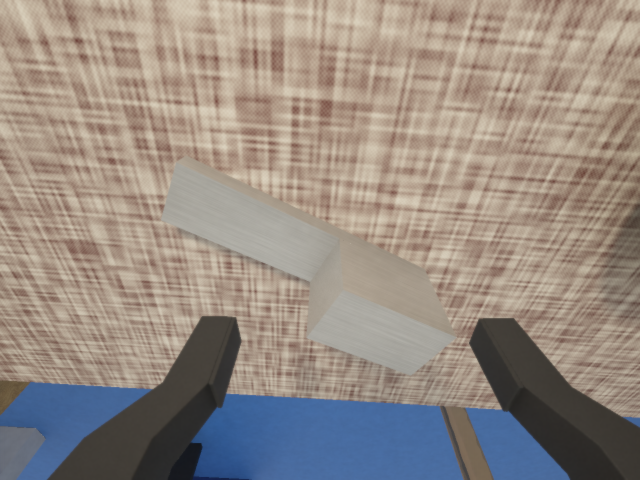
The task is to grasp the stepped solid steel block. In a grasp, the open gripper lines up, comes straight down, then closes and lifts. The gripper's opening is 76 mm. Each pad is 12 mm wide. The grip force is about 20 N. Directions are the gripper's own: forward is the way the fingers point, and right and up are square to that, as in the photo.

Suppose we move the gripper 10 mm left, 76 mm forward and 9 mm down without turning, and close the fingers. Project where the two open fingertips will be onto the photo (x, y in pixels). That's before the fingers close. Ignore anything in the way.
[258, 233] and [392, 233]

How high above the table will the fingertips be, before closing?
16 mm

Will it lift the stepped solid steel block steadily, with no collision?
No

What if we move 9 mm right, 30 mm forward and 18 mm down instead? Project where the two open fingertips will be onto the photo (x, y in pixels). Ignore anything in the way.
[281, 302] and [452, 303]

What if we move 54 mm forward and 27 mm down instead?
[273, 282] and [415, 283]
